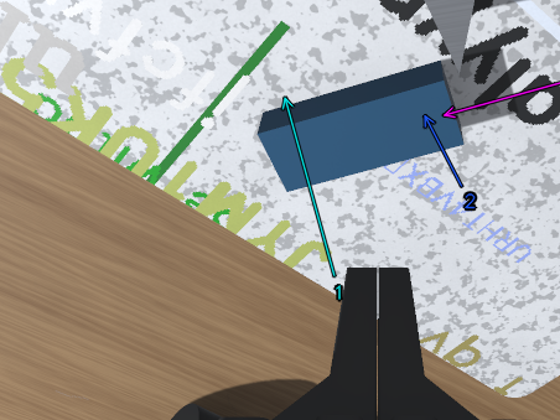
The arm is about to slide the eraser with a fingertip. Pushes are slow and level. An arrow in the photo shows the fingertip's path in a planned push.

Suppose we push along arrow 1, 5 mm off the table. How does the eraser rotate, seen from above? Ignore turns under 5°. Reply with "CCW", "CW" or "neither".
CW
